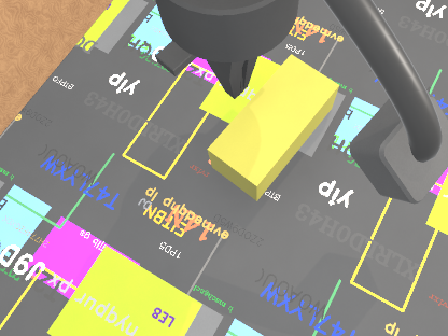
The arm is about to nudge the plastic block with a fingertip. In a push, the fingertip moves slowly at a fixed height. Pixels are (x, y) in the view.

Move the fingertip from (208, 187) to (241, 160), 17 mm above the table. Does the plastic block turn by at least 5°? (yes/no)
no
